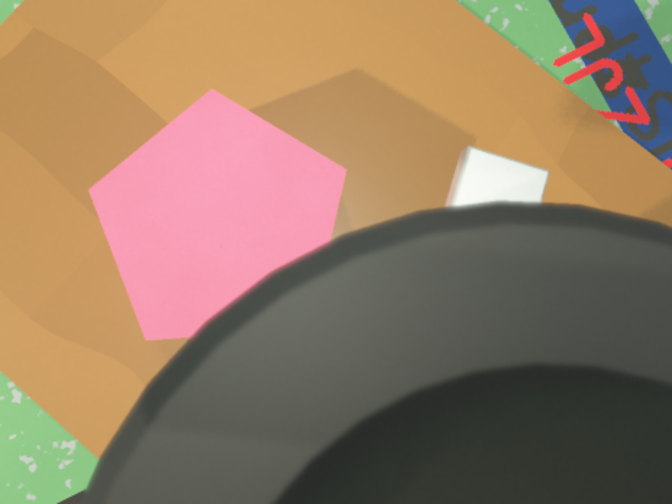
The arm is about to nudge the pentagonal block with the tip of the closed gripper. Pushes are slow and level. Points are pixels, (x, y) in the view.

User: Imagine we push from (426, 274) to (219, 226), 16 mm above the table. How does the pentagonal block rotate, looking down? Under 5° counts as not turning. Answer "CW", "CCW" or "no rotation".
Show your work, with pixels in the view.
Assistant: In the view, it goes mostly left.
The center of mass is at (227, 226).
The push's line passes through the center of mass.
Pushing left, through the center of mass, slides it with almost no turn.
Answer: no rotation
